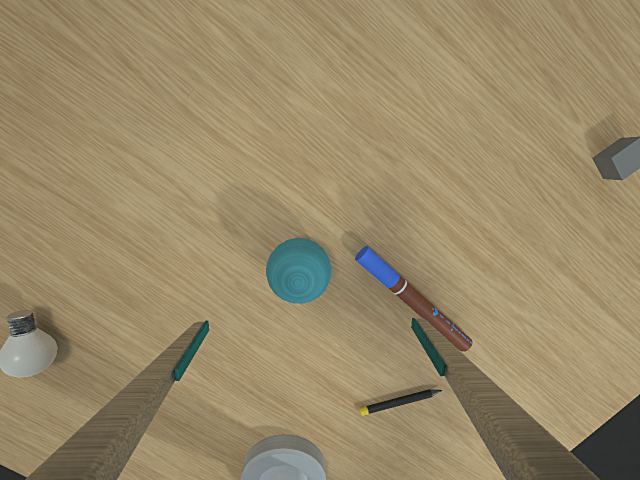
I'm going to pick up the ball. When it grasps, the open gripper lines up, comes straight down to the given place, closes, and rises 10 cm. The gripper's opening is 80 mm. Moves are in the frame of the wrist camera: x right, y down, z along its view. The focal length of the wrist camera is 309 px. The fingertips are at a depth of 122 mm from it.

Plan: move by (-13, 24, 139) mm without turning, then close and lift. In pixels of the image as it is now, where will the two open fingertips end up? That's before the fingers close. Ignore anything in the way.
(252, 308) and (347, 307)

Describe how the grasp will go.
The fingers miss it, and close on air.

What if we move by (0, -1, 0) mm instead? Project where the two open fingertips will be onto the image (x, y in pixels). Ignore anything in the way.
(209, 323) and (411, 321)

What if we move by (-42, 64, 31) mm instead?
(146, 437) and (309, 433)

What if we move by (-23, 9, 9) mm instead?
(162, 340) and (352, 337)

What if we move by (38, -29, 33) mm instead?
(309, 248) and (467, 247)

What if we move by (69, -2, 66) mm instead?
(363, 291) and (493, 290)

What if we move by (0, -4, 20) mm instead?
(224, 305) and (398, 303)

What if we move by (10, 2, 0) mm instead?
(235, 331) and (437, 328)

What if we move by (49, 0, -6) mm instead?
(334, 329) and (544, 326)
